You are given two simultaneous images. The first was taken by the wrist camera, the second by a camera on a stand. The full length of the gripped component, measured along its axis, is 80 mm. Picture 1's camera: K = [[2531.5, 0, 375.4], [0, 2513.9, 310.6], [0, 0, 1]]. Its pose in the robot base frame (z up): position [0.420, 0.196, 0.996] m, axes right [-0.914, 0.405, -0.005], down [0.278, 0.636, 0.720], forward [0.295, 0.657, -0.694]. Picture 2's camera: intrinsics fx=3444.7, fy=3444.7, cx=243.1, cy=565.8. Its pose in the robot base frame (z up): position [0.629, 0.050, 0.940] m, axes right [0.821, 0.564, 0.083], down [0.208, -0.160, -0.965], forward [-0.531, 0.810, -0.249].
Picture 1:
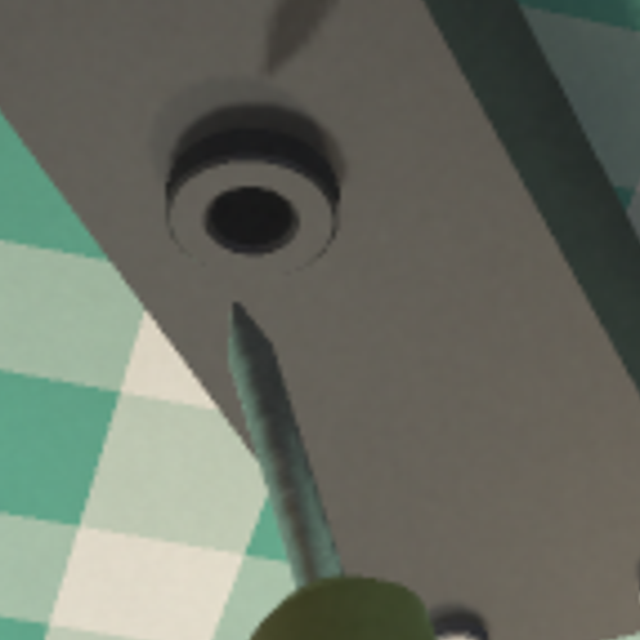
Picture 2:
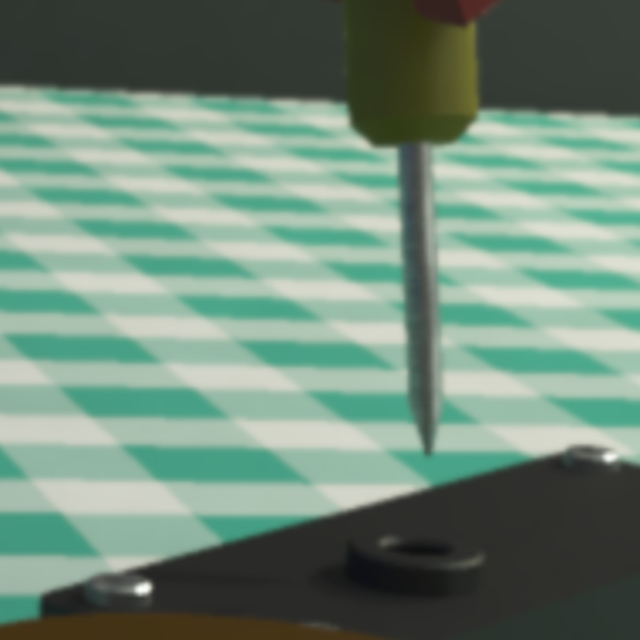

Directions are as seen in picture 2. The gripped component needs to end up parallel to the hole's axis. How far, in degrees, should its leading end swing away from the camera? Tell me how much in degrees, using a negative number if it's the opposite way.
12
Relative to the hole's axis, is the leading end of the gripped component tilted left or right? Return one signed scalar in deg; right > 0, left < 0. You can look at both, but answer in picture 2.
8
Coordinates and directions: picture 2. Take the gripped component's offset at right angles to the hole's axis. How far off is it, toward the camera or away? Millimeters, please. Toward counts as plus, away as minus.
+0.7 mm
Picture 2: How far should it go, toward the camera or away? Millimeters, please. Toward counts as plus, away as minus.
-0.7 mm
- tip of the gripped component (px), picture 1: (235, 303)
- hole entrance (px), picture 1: (251, 221)
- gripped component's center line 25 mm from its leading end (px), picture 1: (320, 583)
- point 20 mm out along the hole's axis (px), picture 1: (239, 432)
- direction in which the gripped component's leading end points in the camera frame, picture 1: [-0.25, -0.70, 0.67]
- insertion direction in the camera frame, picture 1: [0.01, -0.72, 0.69]
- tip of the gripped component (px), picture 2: (428, 456)
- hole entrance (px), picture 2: (416, 546)
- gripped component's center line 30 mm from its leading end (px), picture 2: (413, 114)
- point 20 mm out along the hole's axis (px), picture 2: (438, 324)
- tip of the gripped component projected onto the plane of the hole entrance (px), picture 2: (419, 548)
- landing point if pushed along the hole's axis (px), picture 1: (240, 219)
